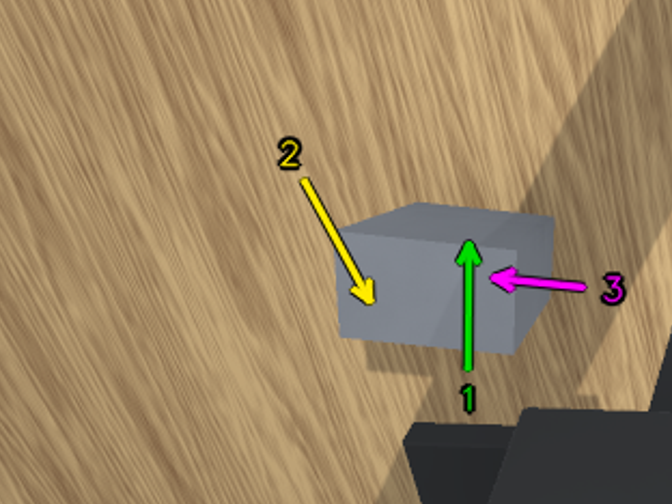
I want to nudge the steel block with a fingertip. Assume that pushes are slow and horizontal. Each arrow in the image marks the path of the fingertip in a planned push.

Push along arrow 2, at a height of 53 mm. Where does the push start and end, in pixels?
From (304, 180) to (369, 300)

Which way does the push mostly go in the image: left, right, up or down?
down

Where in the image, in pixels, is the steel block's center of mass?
(459, 269)

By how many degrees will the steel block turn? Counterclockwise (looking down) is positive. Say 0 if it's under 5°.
16
